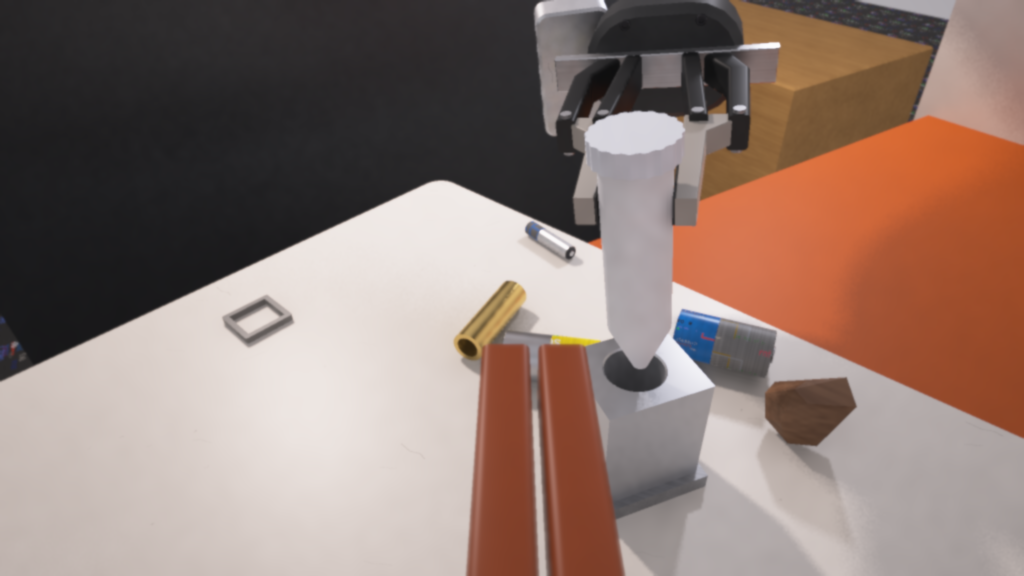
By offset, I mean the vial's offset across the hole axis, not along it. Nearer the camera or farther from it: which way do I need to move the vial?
Farther from it.
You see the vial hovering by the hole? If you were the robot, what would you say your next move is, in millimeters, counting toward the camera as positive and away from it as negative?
-1.8 mm
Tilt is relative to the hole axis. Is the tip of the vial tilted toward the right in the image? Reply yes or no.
yes
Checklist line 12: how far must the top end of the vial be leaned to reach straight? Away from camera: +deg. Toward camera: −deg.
3°
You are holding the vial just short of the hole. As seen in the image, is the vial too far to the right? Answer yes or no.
Yes
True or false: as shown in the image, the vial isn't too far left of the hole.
True
